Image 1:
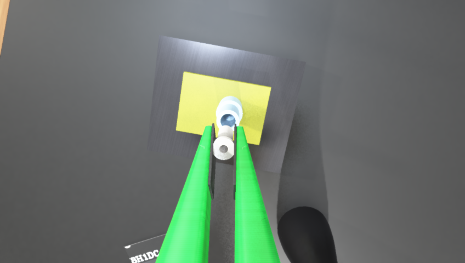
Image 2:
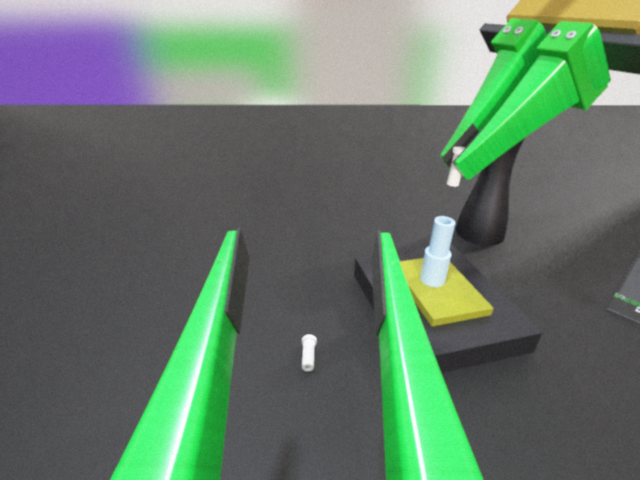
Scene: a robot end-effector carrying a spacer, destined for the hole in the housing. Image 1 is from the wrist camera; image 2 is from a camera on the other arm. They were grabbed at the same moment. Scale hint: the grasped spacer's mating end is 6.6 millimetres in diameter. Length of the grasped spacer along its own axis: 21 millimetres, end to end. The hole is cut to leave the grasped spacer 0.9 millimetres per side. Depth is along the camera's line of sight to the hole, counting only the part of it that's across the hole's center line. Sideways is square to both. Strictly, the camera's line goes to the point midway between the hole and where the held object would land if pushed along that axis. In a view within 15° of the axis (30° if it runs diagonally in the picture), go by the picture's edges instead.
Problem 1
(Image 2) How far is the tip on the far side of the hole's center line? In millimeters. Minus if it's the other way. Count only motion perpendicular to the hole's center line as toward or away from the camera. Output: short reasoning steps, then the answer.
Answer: Tip at (452, 184), hole at (444, 221)
Gap along the axis ≈ 24.9 mm
Pushed straight in, it lands at (444, 221)
Its miss has a component of 0.0 px closer to the camera
Scale that way ≈ 0.74 px/mm
Offset = 0.0 / 0.74 = 0.0 mm
=> 0.0
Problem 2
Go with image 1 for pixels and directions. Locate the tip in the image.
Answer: (225, 132)
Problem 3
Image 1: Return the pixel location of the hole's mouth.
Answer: (227, 121)
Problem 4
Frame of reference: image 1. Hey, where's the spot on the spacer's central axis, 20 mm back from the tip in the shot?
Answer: (223, 148)
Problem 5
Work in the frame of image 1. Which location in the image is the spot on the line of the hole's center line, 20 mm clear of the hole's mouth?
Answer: (226, 130)
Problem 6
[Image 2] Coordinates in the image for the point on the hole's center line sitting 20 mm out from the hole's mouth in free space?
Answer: (451, 191)
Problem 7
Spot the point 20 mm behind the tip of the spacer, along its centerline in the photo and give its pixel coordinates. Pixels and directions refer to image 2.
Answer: (461, 150)
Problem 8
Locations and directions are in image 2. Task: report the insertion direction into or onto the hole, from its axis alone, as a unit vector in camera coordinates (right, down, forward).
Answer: [-0.02, 0.85, 0.53]
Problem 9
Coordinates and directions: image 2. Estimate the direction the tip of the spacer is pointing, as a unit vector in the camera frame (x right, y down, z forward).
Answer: [-0.07, 0.86, 0.51]
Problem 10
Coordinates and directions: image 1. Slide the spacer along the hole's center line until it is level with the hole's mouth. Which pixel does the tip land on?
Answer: (228, 121)
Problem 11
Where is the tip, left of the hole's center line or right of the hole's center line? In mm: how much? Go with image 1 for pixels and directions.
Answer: 0.0 mm
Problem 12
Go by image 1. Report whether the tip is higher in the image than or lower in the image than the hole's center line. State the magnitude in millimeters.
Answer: Higher, 0.1 mm
